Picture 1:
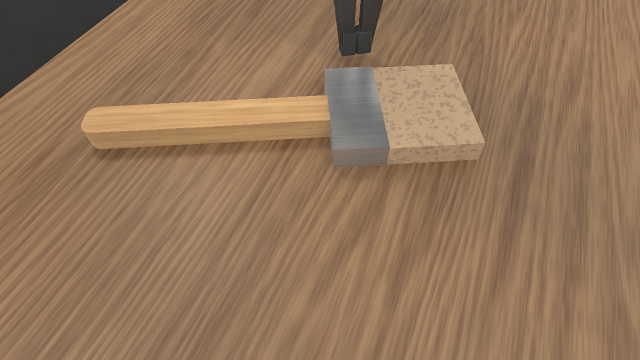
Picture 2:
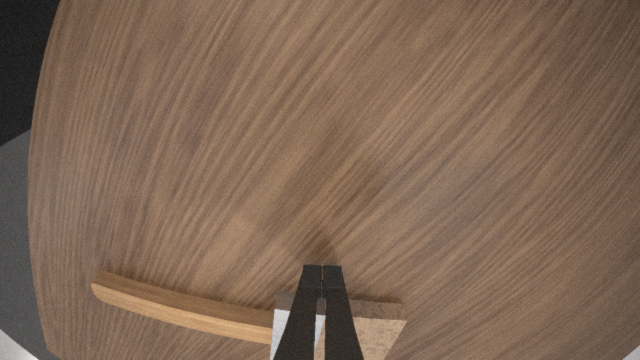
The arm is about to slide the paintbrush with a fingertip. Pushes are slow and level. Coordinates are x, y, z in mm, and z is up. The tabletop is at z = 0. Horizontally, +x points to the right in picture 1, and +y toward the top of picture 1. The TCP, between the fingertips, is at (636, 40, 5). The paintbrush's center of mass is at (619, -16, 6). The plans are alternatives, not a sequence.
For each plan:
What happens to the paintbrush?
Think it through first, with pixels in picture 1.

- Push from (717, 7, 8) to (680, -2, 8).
Center of mass: (327, 115)
Path: (506, 82) to (440, 94)
Looking along the push, its line passes 1 mm left of the center of mass.
That leaves almost no lever to turn it.
Answer: It slides along with almost no turn.

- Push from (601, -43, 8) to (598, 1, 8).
Center of mass: (327, 115)
Path: (288, 154) to (287, 91)
Looking along the push, its line passes 20 mm left of the center of mass.
Pushing on the left turns it clockwise.
Answer: It slides, and turns clockwise by about 25° (seen from above).

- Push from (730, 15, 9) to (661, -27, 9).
Center of mass: (327, 115)
Path: (527, 72) to (411, 128)
Looking along the push, its line passes 31 mm left of the center of mass.
Pushing on the left turns it clockwise.
Answer: It slides, and turns clockwise by about 10° (seen from above).

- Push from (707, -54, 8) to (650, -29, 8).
Center of mass: (327, 115)
Path: (522, 171) to (389, 131)
The line of the push goes through the center of mass.
The fingertip meets that side 63° from head-on, so it slides along it, and the force ends up right of the center of mass.
That turns it counterclockwise.
Answer: It slides, and turns counterclockwise by about 10° (seen from above).

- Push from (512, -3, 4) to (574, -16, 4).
Center of mass: (327, 115)
Path: (129, 102) to (241, 119)
Looking along the push, its line passes 10 mm right of the center of mass.
Pushing on the right turns it counterclockwise.
Answer: It slides, and turns counterclockwise by about 5° (seen from above).

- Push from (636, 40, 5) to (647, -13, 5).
Center of mass: (327, 115)
Path: (354, 50) to (381, 112)
Looking along the push, its line passes 28 mm left of the center of mass.
Pushing on the left turns it clockwise.
Answer: It slides, and turns clockwise by about 15° (seen from above).
